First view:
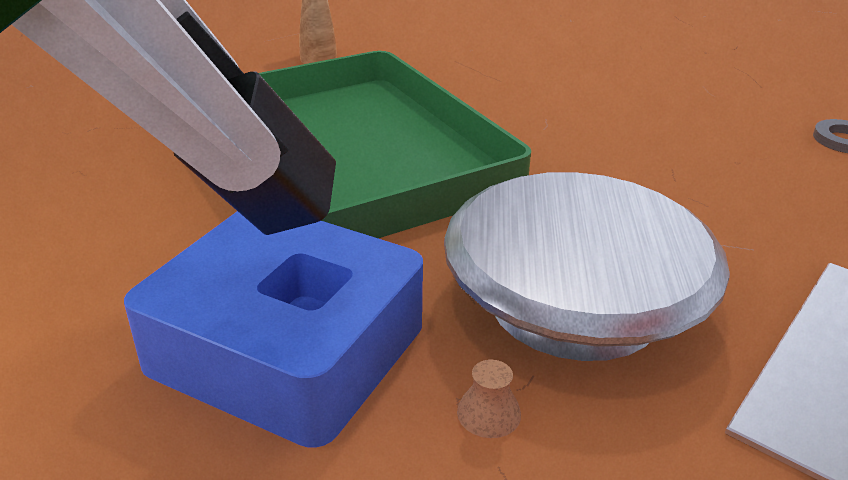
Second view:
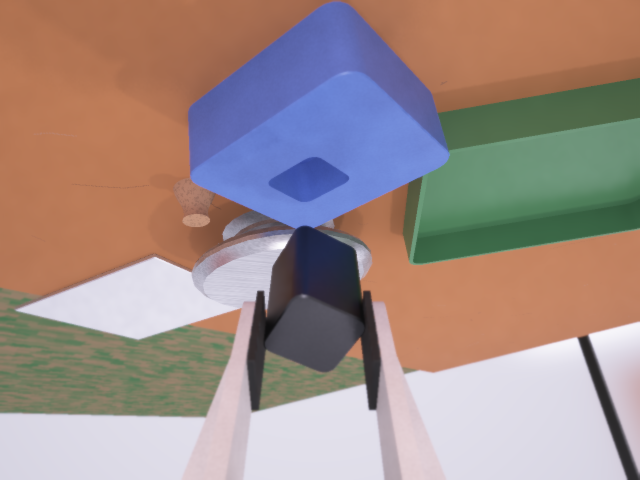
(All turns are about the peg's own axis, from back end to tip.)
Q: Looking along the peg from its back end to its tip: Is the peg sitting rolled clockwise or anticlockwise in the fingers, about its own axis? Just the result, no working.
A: clockwise
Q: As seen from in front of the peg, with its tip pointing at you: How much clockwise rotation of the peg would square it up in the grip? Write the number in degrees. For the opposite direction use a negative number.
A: 29
